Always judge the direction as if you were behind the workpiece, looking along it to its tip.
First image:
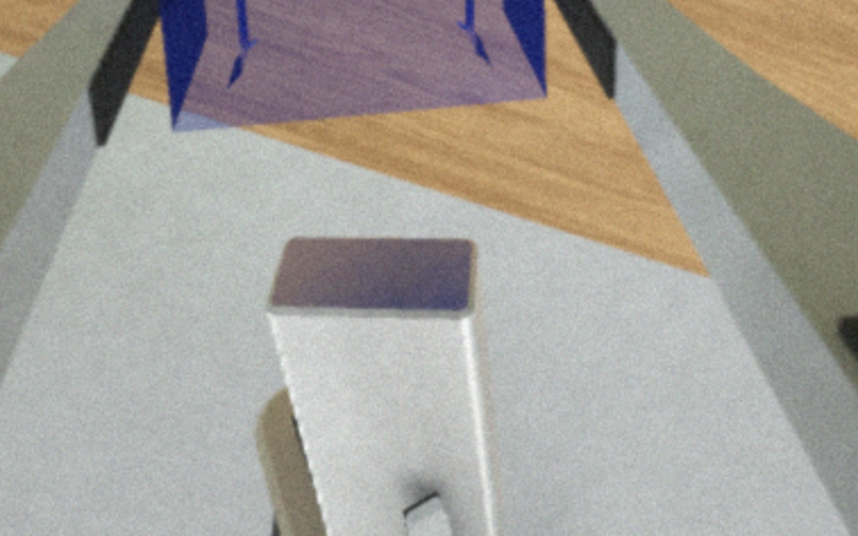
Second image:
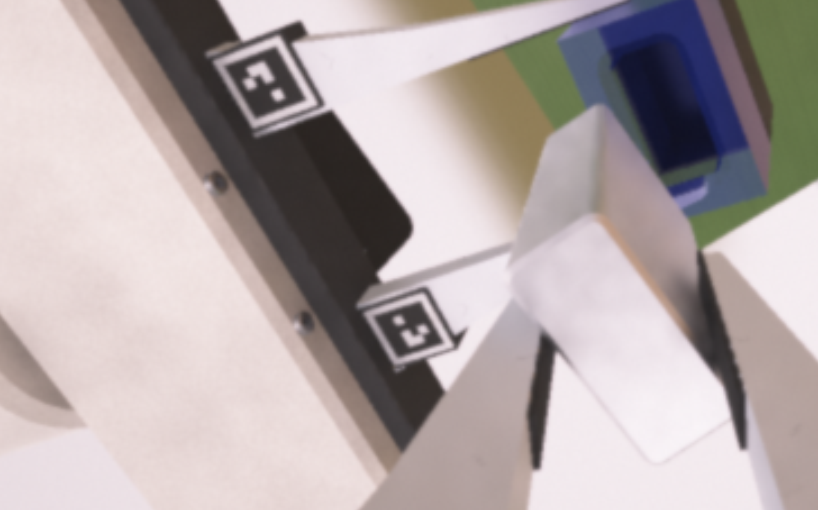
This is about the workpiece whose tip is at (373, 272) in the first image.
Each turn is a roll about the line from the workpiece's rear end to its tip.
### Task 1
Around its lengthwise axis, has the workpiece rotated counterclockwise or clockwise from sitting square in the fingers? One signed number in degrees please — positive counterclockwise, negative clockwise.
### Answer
31.2
